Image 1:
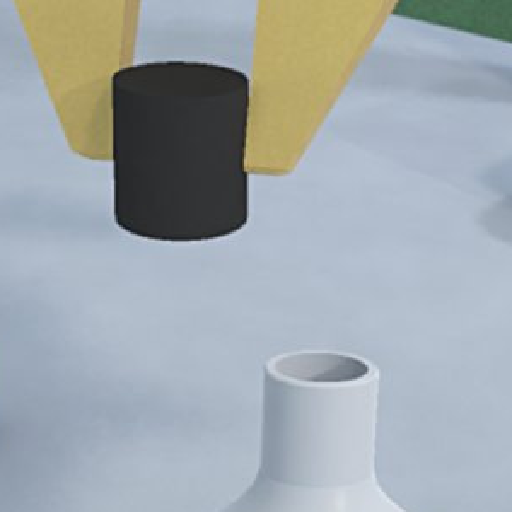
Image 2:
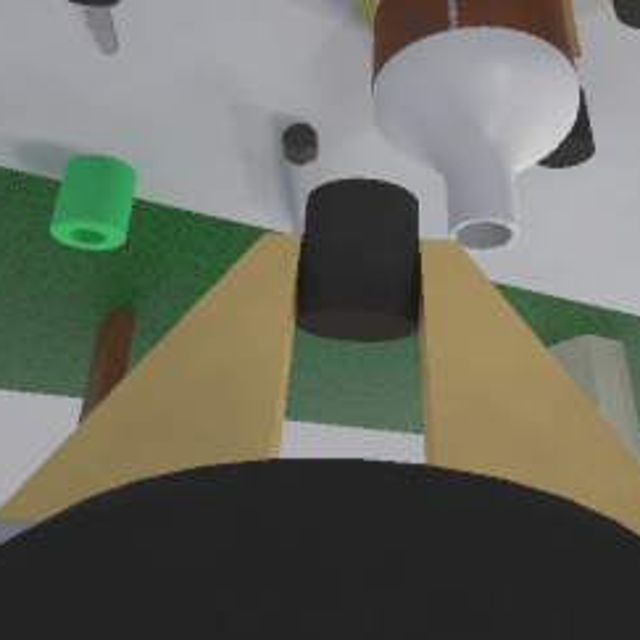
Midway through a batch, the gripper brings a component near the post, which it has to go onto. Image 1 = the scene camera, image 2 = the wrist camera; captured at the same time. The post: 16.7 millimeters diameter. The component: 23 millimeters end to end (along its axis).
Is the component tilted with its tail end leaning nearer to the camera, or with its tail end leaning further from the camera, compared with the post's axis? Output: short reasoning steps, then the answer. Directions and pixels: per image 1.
If it were straight, the component would be seen about 77° from end-on
It's seen about 70° from end-on
Its tail end leans 77 - 70 = 7° nearer to the camera, so its leading end points further from the camera
So: nearer
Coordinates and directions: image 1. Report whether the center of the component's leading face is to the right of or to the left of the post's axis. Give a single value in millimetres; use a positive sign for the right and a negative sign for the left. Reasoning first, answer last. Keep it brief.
Leading end at [181, 218], post at [321, 367]
Gap along the axis ≈ 12.2 mm
Pushed straight on, it lands at [180, 291]
Its miss has a component of 143.5 px to the left
Scale that way ≈ 6.54 px/mm
Offset = 143.5 / 6.54 = 21.9 mm
So: -21.9
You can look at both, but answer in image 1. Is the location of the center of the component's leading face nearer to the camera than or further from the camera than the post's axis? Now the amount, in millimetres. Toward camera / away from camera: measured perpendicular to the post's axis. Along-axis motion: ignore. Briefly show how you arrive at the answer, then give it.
Image 1: leading end at [181, 218], post at [321, 367]
Image 2: leading end at [362, 202], post at [483, 236]
Let g be the gap along the axis, d the offset away from image 1's camera, and s the offset to the right in image 1
s ≈ -21.9 mm
In image 1 it looks 23.2 mm out along the axis: 0.95 g + 0.31 d + 0.01 s = 23.2
In image 2 it looks -7.4 mm out along the axis: 0.88 g - 0.48 d = -7.4
Solving: g = 12.3 mm, d = 37.9 mm
So: further, 37.9 mm
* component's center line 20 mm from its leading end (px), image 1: [180, 100]
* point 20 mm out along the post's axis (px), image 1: [327, 233]
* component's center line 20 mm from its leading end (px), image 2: [357, 306]
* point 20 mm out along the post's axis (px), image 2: [489, 316]
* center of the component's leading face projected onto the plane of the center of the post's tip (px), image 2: [365, 149]
